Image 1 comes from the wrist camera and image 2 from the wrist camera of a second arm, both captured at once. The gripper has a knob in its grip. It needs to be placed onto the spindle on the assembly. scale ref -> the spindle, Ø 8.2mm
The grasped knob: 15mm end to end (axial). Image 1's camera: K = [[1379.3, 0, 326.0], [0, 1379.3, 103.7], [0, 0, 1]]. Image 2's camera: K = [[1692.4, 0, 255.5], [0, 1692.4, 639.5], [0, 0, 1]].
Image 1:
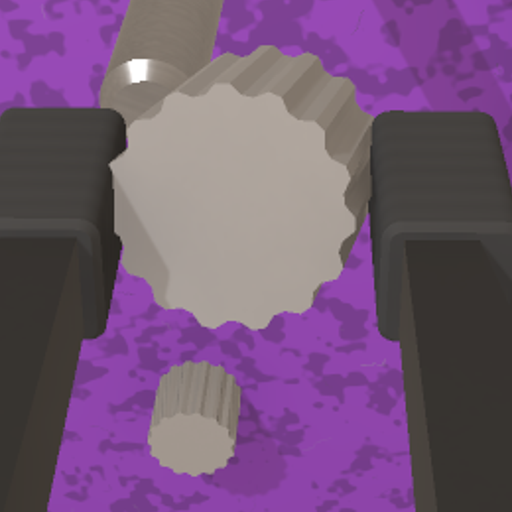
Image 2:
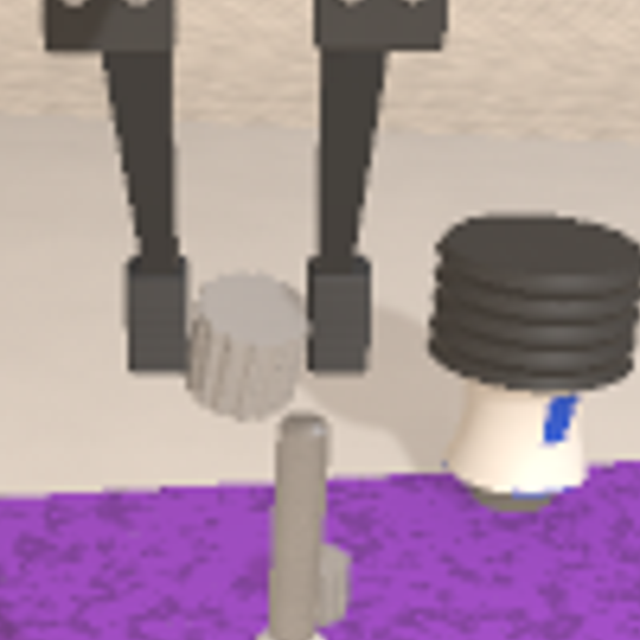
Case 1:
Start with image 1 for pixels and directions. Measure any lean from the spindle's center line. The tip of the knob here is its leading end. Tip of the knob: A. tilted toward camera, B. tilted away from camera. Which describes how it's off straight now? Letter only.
B
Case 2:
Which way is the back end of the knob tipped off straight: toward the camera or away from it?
The back end is tipped toward the camera.
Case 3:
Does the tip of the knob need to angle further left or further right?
Further left
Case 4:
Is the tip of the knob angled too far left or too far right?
Too far right
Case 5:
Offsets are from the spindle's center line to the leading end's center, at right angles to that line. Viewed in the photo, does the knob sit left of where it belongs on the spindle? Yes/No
No
